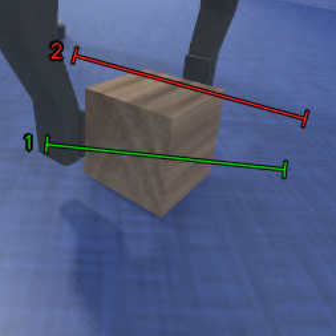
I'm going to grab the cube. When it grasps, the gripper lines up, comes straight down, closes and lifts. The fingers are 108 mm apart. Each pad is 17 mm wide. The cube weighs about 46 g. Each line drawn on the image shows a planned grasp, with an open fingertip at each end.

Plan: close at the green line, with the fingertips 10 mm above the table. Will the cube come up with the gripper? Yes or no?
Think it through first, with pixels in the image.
Open fingertips: [46, 144] and [284, 169]
Way in: clear.
The fingers overlap it by 32 mm from their tips.
Width at the pads: 58 mm
Once gripped, the pads press on it head-on.
Weight: about 46 g
Center of mass: [151, 133], 1 mm horizontally from the middle of where it's gripped
The pads can hold that.
Answer: Yes
